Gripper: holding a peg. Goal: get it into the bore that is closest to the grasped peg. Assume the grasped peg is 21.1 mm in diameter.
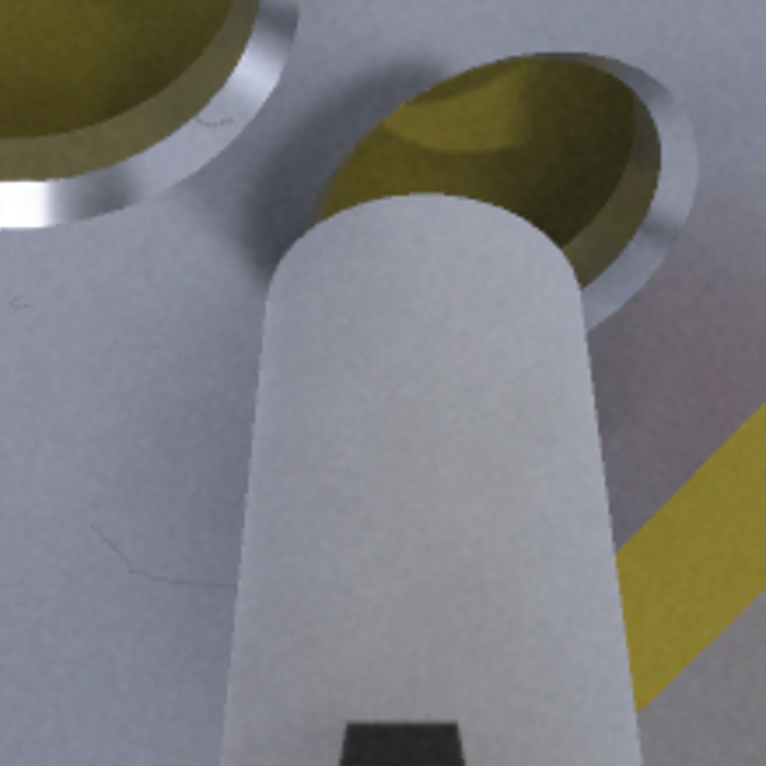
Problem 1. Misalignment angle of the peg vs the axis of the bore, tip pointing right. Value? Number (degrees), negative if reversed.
16.4

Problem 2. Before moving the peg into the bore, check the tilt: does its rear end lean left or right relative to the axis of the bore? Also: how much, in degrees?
left, 16.4 deg

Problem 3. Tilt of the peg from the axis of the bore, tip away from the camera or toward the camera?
away

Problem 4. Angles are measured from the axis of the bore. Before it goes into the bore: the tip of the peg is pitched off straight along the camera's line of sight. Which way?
Away from the lens

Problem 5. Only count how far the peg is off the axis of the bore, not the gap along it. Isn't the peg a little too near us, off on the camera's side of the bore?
Yes

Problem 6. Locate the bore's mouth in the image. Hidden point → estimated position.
(505, 225)

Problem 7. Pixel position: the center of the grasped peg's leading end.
(423, 313)

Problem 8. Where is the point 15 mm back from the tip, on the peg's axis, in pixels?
(426, 499)

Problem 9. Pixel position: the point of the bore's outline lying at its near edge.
(449, 102)

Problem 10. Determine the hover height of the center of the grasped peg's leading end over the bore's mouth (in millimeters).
6.7 mm

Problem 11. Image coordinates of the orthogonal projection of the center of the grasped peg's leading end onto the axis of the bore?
(540, 290)

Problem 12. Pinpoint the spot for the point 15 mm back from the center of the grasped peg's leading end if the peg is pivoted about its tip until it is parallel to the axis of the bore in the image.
(503, 492)

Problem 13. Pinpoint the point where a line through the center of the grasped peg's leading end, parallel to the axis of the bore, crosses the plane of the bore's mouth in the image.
(393, 245)
